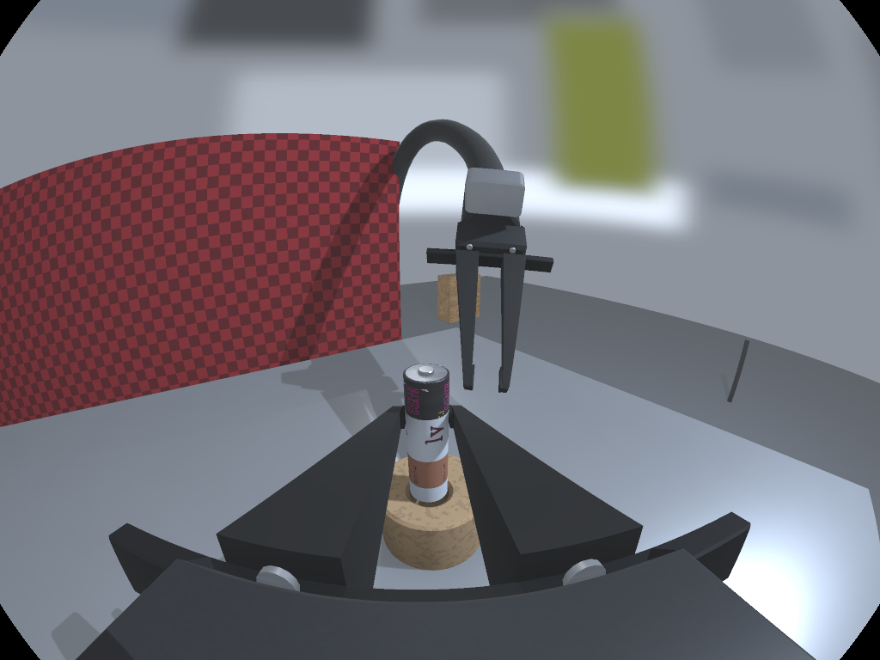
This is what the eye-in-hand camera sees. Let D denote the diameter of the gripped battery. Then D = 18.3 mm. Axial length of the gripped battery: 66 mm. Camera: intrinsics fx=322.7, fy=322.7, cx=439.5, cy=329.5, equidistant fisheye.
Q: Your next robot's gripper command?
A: It's lined up and straight, so guide it straight in.
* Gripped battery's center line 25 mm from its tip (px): [427, 451]
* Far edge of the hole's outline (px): [429, 476]
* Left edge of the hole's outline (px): [409, 490]
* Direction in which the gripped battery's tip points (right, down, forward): [0.00, 0.95, 0.30]
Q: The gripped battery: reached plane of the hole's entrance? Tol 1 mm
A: Yes
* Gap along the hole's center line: 0.2 mm
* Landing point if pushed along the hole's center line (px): [428, 489]
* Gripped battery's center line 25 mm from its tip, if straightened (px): [427, 451]
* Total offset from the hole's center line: 0.4 mm
